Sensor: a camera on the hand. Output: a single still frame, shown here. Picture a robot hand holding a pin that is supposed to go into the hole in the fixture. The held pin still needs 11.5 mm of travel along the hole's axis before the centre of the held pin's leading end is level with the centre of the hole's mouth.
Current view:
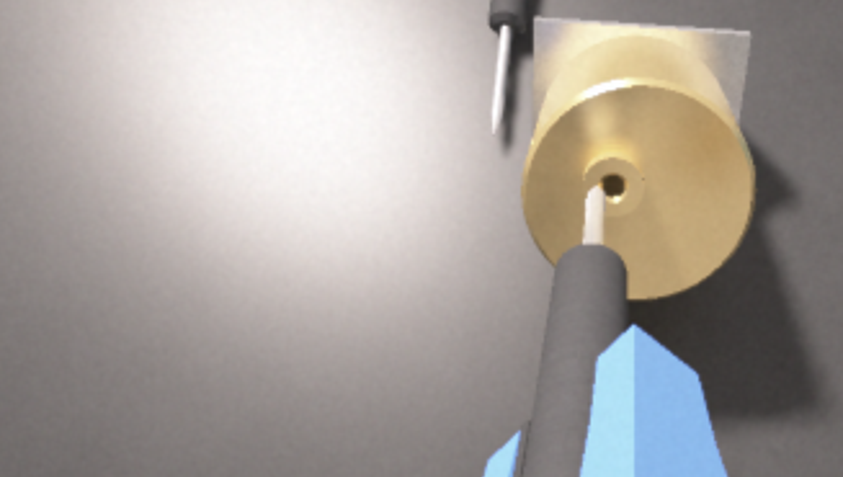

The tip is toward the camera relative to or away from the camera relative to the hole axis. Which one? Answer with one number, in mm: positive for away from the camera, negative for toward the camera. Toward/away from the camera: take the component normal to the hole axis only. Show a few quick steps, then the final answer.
Tip at x=597, y=186, hole at x=613, y=187
Gap along the axis ≈ 11.5 mm
Pushed straight in, it lands at x=598, y=169
Its miss has a component of 18.1 px toward the camera
Scale that way ≈ 4.07 px/mm
Offset = 18.1 / 4.07 = 4.4 mm
Final answer: -4.4
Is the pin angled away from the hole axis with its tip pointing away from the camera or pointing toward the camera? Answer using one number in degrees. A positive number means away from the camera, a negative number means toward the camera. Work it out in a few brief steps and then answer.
Tip at x=597, y=186
50 mm back along its center line: x=589, y=299
If it were straight, that would be at x=590, y=295
The difference has a component of 4.3 px away from the camera
At about 5.28 px/mm, that's 4.3 / 5.28 = 0.8 mm
Its tail end leans asin(0.8 / 50) = 1° that way, so its tip points toward the camera
Final answer: -1
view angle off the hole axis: 21°
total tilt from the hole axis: 1°
